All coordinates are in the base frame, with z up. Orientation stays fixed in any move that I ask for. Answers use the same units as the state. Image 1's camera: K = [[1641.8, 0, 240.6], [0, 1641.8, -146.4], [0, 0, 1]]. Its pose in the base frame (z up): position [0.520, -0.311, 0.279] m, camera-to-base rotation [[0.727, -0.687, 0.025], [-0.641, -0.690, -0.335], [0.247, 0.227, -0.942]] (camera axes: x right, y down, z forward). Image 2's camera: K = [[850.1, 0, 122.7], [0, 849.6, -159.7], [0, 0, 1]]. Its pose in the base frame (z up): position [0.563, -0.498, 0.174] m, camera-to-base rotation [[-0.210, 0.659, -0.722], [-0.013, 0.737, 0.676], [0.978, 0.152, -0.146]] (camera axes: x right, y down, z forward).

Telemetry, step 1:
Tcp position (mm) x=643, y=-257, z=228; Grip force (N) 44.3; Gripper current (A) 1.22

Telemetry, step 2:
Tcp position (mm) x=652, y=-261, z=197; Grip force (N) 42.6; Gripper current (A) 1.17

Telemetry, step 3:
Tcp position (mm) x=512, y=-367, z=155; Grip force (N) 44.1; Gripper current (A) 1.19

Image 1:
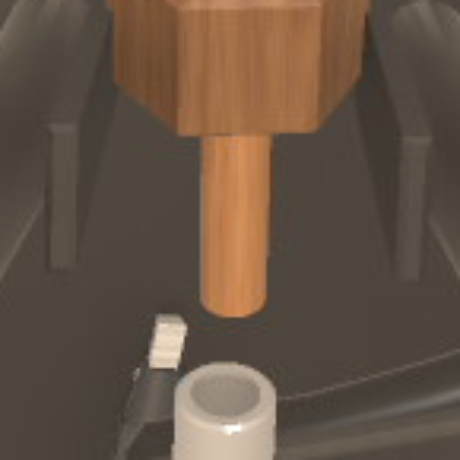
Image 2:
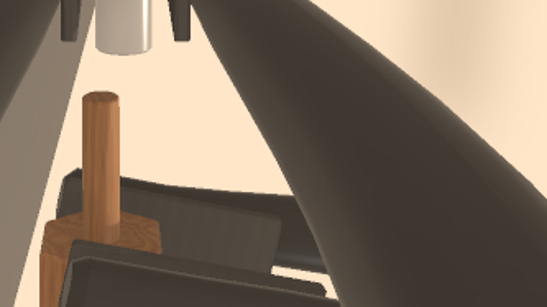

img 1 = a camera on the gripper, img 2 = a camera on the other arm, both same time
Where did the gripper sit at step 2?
x=652, y=-261, z=197
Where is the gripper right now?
x=512, y=-367, z=155
